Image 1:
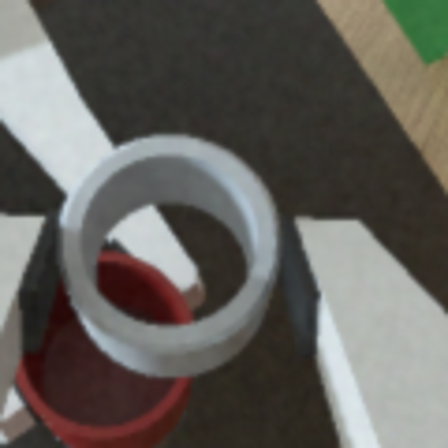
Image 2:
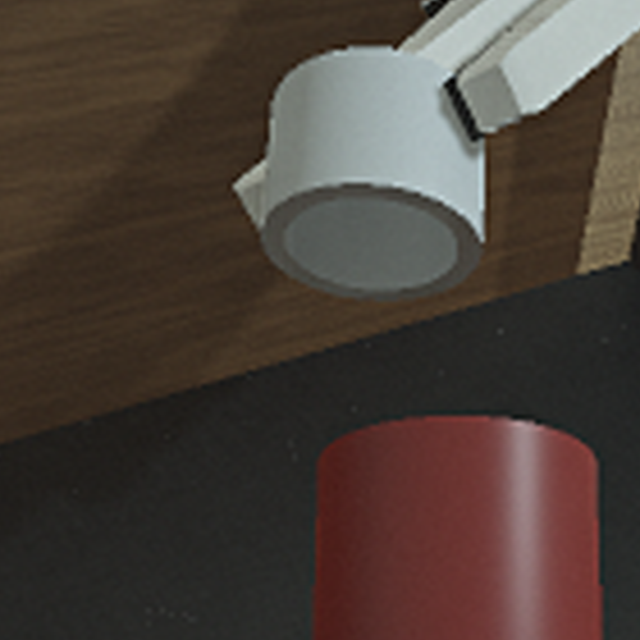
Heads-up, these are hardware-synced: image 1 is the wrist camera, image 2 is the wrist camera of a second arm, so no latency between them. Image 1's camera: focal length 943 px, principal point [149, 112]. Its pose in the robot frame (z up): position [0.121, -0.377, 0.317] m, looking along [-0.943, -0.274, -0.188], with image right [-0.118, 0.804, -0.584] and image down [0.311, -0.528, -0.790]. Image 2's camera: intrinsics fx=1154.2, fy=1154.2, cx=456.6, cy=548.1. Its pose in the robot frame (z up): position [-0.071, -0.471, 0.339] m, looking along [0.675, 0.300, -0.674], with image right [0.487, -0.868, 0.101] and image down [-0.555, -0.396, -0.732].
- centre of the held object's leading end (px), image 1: [171, 276]
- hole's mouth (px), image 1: [103, 341]
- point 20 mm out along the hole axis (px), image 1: [93, 305]
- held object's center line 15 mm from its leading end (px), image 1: [168, 239]
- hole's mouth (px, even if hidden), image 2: [457, 468]
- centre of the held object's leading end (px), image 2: [371, 247]
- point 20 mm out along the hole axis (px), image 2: [457, 278]
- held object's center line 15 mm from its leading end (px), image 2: [379, 123]
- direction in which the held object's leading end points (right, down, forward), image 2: [-0.03, 0.96, -0.28]
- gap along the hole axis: 25.8 mm
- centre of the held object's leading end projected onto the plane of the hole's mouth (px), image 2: [366, 482]
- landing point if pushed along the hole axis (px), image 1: [170, 326]
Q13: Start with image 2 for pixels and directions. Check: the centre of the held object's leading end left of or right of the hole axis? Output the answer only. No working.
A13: left
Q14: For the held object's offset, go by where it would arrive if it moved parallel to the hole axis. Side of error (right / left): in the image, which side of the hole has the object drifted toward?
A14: Left
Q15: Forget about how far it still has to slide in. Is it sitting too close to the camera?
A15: No
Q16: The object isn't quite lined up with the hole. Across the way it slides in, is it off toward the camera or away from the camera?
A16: away
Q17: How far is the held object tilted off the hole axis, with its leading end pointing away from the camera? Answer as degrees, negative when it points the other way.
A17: 0
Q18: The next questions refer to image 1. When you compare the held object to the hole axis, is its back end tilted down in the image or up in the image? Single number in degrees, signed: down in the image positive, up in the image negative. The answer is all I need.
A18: 1
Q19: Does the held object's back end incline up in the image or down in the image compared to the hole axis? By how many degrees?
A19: down, 1°
